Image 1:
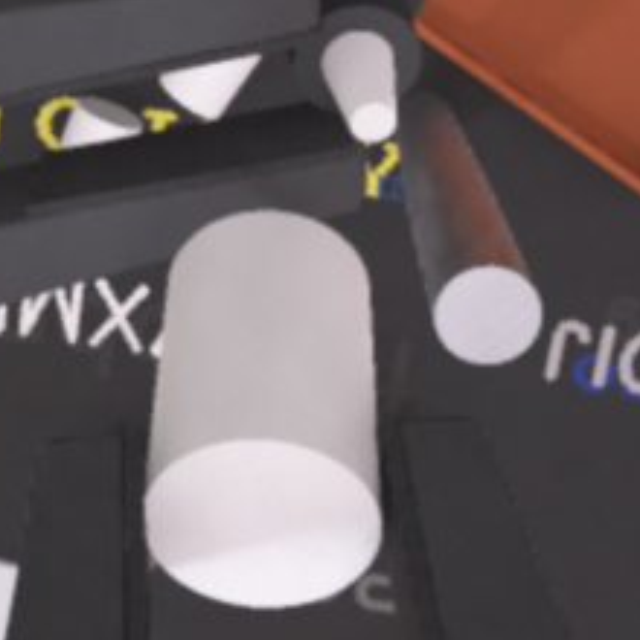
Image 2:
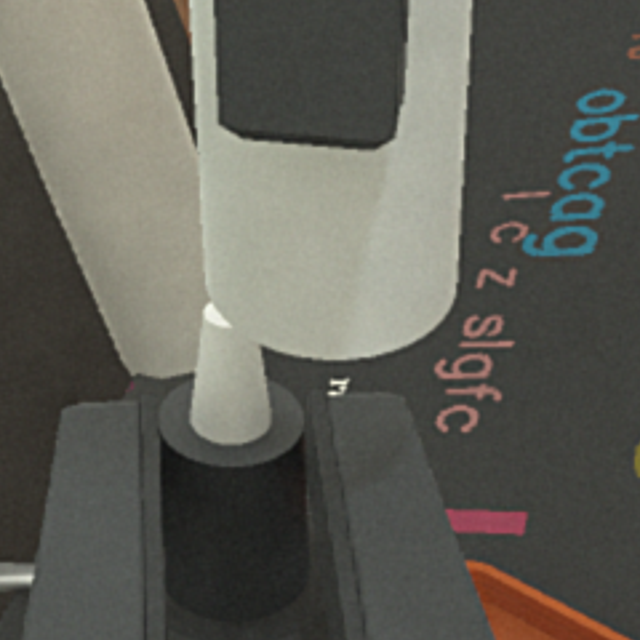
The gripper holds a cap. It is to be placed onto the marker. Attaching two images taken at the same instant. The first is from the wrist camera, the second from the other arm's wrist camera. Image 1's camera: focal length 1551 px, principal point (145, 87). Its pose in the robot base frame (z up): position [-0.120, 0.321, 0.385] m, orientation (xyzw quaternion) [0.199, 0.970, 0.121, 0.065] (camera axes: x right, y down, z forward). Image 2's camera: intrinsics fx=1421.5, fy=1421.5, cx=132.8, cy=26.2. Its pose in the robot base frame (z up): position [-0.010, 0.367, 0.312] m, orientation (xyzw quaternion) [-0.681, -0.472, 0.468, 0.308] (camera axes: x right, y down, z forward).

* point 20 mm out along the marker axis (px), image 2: (225, 102)

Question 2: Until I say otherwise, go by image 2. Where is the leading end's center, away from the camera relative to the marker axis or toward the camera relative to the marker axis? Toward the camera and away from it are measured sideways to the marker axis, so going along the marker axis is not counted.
toward

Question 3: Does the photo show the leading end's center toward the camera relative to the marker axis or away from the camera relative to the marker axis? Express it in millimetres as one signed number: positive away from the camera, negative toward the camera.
-12.5
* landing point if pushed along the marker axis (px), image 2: (327, 407)
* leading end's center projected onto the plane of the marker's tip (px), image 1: (257, 211)
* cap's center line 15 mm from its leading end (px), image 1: (264, 404)
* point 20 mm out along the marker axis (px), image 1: (407, 254)
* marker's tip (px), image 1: (373, 122)
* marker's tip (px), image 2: (229, 312)
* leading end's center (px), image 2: (329, 276)
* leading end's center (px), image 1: (268, 289)
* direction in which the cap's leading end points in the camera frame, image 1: [0.09, -0.53, 0.84]

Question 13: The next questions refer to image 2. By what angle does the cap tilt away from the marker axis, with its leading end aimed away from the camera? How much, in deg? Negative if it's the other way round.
6

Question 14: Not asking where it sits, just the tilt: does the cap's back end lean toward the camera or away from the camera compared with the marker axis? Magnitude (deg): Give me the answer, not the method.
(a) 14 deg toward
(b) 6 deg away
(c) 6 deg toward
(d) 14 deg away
c

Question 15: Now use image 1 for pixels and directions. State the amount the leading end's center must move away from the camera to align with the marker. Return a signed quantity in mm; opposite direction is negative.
-7.8

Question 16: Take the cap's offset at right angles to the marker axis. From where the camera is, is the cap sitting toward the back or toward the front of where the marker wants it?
back
